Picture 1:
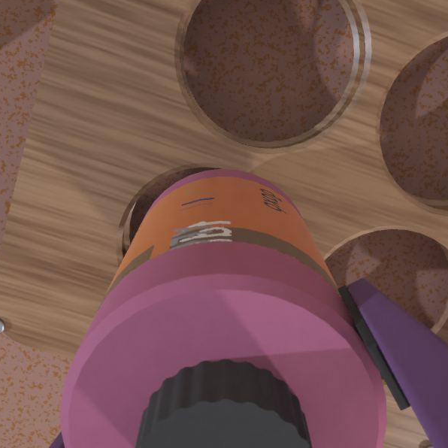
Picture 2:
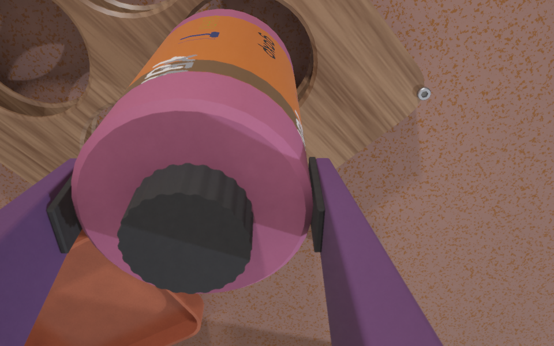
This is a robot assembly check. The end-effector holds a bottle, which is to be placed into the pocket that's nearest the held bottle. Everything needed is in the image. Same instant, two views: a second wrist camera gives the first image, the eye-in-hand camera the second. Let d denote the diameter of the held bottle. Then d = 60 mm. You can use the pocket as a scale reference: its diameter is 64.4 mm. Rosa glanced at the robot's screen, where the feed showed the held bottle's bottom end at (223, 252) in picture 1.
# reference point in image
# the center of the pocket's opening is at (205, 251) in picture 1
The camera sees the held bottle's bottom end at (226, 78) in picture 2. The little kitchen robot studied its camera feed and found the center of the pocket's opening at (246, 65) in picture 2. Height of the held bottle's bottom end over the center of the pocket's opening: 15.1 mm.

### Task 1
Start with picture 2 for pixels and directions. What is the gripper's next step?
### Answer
Move the bottle 7.7 mm right and 2.9 mm to the near side. Then slide it straight in.
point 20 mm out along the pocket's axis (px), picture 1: (204, 270)
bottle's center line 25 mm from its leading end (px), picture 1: (223, 279)
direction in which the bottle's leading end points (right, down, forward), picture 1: [0.00, -0.28, 0.96]
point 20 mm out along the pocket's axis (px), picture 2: (243, 80)
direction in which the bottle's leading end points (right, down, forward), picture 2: [-0.02, -0.53, 0.85]
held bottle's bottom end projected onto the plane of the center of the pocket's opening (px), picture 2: (228, 67)
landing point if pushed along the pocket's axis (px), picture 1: (223, 239)
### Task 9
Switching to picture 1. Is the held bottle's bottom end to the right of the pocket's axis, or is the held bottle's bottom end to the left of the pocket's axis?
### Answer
right
